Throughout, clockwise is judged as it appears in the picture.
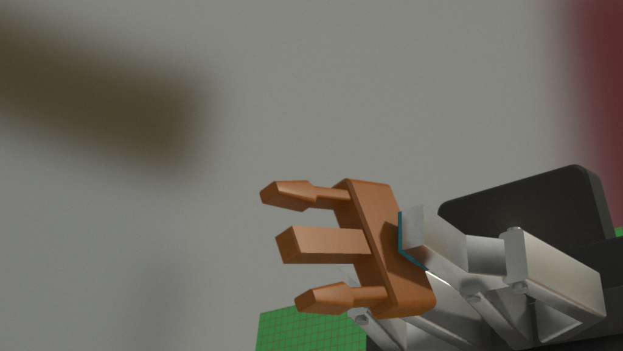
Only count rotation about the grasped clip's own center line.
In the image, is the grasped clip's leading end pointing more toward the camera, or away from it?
Toward

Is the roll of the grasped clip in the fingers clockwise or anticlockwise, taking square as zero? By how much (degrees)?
Anticlockwise, 12°
